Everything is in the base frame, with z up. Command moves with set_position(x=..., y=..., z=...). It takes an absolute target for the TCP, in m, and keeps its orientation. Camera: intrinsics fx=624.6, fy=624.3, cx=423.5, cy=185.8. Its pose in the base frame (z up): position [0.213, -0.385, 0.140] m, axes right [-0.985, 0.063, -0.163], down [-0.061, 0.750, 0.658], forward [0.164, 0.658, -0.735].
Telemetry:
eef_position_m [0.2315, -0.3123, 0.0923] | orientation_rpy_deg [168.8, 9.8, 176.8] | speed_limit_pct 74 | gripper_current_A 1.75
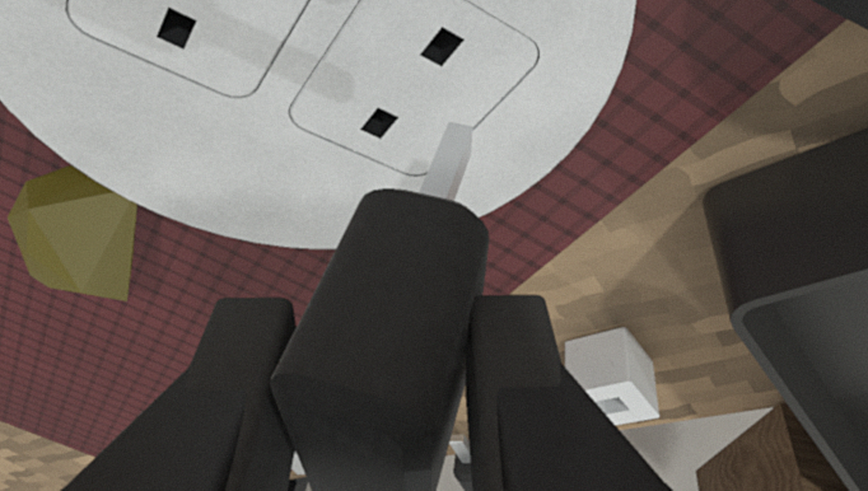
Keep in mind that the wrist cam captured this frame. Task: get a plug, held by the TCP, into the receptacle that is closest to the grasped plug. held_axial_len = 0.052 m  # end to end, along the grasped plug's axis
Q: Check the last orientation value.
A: [168.8, 9.8, 176.8]
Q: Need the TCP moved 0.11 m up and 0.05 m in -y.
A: set_position(x=0.2315, y=-0.3623, z=0.2023)
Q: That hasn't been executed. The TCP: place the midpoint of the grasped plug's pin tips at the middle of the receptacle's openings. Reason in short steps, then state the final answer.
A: Now at [0.2315, -0.3123, 0.0923]
Move by [0.0112, -0.0088, -0.0164]
x: 0.2315 + 0.0112 = 0.2427
y: -0.3123 - 0.0088 = -0.3211
z: 0.0923 - 0.0164 = 0.0759
Final answer: set_position(x=0.2427, y=-0.3211, z=0.0759)
